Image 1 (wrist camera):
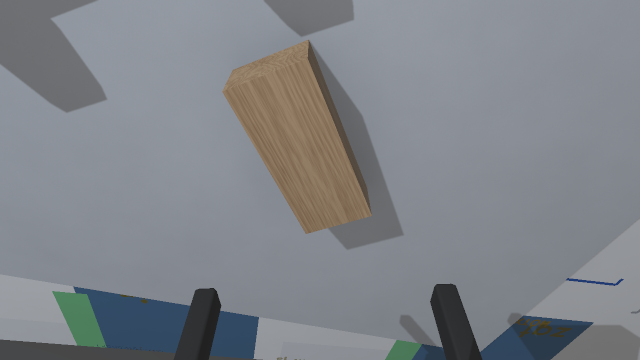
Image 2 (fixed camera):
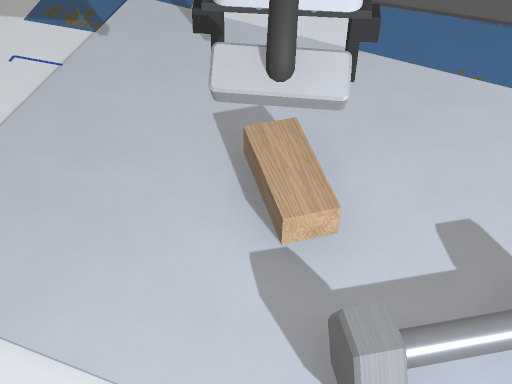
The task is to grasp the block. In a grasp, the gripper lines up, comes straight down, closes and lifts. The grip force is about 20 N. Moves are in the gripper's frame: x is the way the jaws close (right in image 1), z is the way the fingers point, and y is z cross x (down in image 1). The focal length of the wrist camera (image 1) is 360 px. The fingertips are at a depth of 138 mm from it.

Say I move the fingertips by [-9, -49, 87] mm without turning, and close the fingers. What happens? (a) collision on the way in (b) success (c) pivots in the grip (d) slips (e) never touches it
b
